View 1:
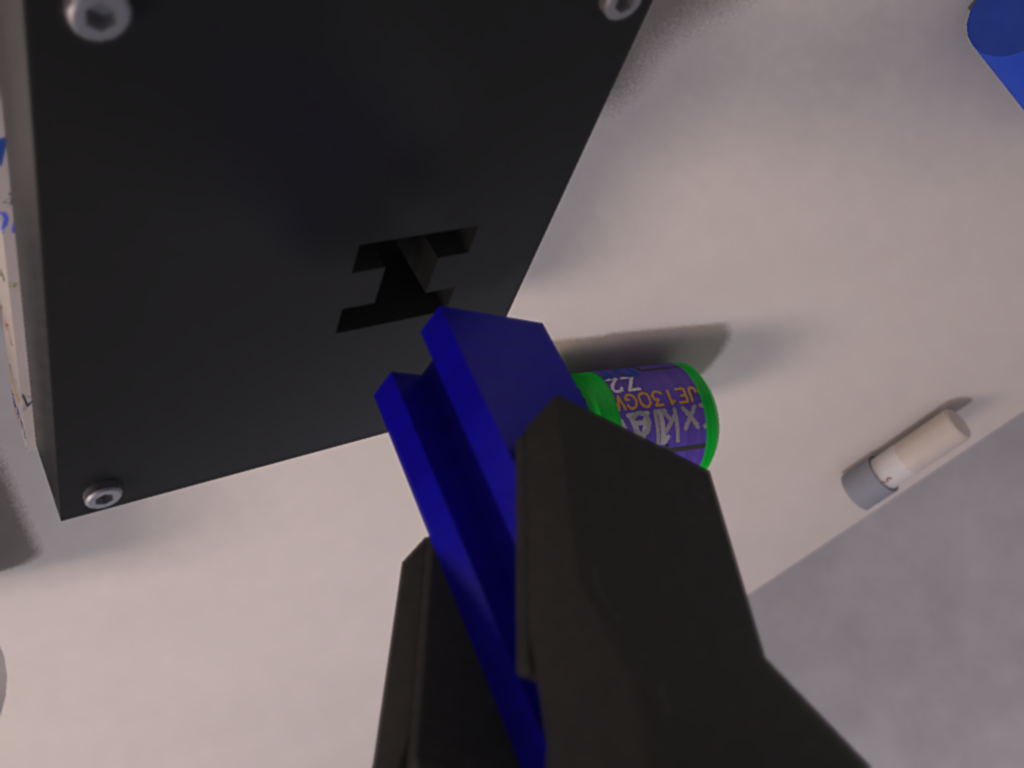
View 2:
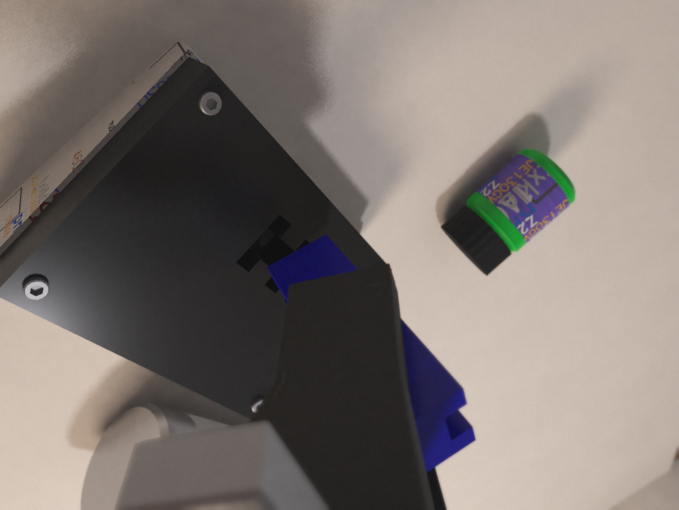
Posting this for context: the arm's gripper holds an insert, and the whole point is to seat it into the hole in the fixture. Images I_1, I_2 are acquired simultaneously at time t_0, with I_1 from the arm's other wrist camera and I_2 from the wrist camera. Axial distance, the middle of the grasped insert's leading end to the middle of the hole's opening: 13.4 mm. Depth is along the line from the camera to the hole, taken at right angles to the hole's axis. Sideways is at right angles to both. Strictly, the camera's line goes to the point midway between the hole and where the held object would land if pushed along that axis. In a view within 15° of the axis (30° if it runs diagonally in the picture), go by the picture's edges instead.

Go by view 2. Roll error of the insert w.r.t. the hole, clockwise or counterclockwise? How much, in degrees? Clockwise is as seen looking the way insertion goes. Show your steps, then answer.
Across its tip, its midline runs from [279, 290] to [336, 258]
Matched to the hole, that would run from [284, 296] to [331, 252]
So it's rolled about 18° clockwise
Answer: clockwise, 18°

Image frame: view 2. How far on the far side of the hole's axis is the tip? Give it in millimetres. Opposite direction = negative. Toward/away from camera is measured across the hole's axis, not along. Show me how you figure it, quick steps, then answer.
View 2: tip at [307, 274], hole at [277, 255]
View 1: tip at [458, 358], hole at [406, 280]
Let g be the gap along the axis, d the offset away from view 2's camera, and s the offset downward in view 2
s ≈ -1.7 mm
In view 2 it looks 9.1 mm out along the axis: 0.62 g + 0.79 d + 0.01 s = 9.1
In view 1 it looks 12.1 mm out along the axis: 0.83 g + 0.46 d - 0.3 s = 12.1
Solving: g = 13.4 mm, d = 1.0 mm
Answer: 1.0

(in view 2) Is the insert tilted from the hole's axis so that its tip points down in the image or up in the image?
up

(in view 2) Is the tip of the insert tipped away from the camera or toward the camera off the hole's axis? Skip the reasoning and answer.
away

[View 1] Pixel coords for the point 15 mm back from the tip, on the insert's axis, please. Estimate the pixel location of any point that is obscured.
[501, 450]

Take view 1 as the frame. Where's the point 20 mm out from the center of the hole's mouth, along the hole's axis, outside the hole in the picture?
[472, 396]

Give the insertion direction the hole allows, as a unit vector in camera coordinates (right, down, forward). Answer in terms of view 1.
[-0.47, -0.77, 0.43]

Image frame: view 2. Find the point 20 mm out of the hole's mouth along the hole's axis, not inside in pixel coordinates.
[314, 289]

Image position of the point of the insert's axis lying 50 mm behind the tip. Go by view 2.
[408, 411]

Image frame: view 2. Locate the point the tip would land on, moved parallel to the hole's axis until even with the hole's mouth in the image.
[284, 252]

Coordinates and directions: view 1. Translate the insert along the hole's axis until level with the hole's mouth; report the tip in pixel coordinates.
[415, 283]

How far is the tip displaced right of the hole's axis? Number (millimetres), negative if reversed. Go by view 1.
0.8
